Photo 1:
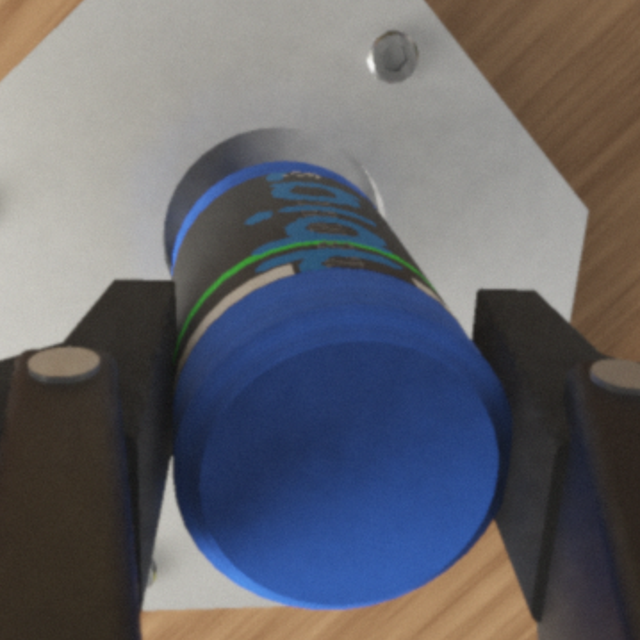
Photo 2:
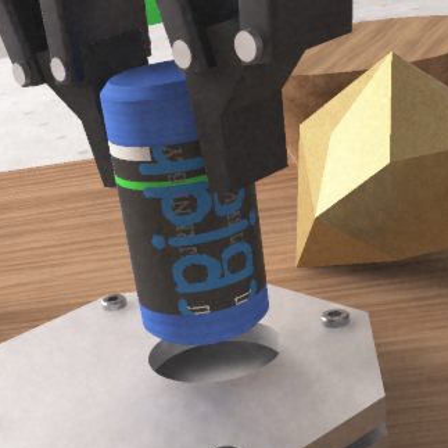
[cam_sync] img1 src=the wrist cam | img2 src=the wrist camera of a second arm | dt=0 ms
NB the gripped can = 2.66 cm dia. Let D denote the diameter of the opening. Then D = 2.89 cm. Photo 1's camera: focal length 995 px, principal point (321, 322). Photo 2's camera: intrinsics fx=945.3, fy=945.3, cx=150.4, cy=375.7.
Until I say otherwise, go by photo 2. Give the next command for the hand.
It's lined up and straight, so guide it straight in.
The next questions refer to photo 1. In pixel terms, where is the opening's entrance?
(276, 239)
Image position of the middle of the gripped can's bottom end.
(282, 265)
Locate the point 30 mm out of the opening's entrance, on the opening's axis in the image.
(305, 326)
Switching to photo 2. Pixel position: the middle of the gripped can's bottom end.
(206, 320)
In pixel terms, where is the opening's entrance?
(214, 349)
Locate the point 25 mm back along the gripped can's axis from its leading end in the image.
(189, 206)
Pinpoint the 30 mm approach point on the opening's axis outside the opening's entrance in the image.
(194, 215)
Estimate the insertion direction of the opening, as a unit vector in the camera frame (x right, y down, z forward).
[0.16, 0.87, 0.46]
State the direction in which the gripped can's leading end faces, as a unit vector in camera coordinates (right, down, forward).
[0.17, 0.87, 0.46]
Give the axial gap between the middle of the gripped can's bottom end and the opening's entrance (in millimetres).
7
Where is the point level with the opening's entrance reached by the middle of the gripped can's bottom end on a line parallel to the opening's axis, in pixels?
(211, 351)
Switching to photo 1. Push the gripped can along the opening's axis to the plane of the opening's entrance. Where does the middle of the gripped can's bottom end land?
(276, 247)
